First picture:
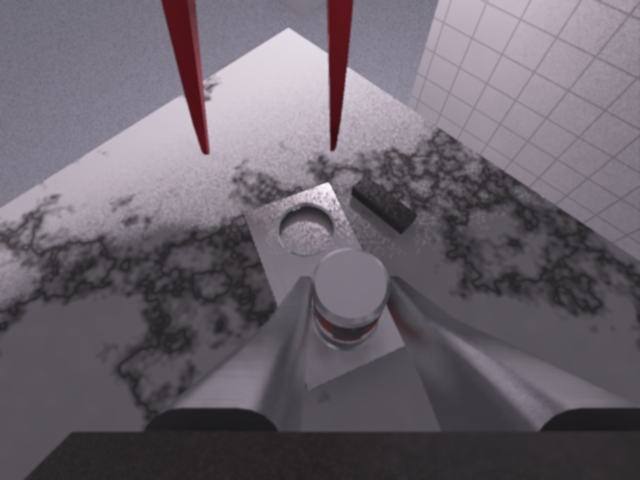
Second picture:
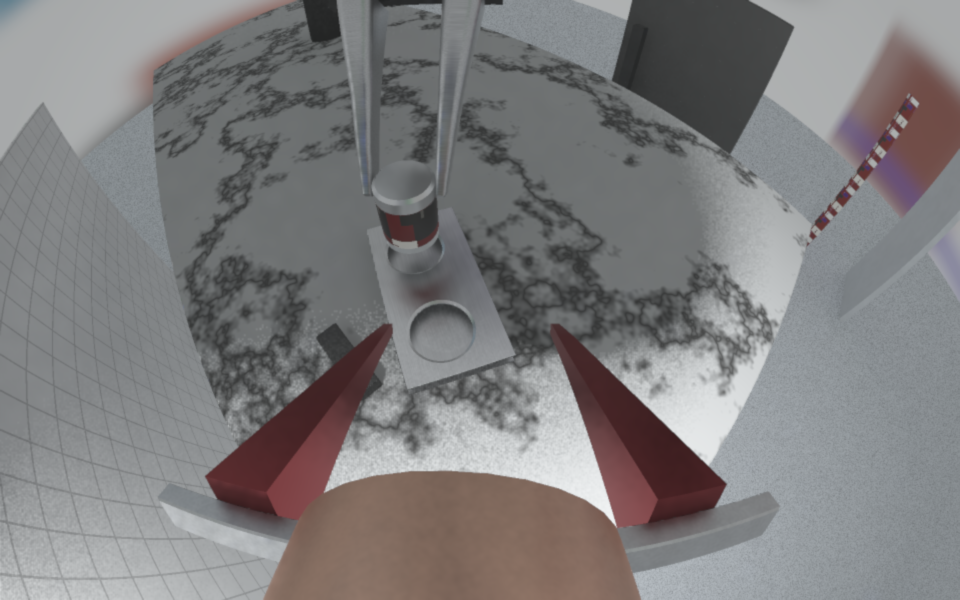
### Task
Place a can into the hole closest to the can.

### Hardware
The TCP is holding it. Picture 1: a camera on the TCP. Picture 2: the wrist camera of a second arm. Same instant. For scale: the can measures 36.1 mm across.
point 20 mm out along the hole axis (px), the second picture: (410, 230)
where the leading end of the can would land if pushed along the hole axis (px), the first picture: (345, 317)
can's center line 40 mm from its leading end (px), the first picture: (349, 288)
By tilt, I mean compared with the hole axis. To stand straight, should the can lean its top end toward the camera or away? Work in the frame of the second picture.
away
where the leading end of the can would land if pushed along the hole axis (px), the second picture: (414, 247)
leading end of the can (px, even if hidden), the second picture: (411, 232)
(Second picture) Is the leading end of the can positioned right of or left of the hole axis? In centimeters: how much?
right, 0.04 cm
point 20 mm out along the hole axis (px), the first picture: (347, 307)
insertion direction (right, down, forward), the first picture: [0.00, 0.44, 0.90]
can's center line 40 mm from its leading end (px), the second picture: (404, 190)
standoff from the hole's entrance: 1.59 cm
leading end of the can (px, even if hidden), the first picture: (346, 311)
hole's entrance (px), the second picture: (414, 249)
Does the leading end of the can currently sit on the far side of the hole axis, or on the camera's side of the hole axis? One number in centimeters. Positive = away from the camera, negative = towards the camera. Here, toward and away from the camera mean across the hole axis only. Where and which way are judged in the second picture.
+0.10
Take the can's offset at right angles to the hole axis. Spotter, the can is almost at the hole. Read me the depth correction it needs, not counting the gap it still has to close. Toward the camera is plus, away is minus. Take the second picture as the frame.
+1.0 mm
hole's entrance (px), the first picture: (345, 315)
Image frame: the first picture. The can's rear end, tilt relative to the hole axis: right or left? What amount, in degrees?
left, 1 degree
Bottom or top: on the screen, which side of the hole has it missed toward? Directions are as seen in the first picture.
bottom
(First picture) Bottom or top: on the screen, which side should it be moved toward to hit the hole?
top
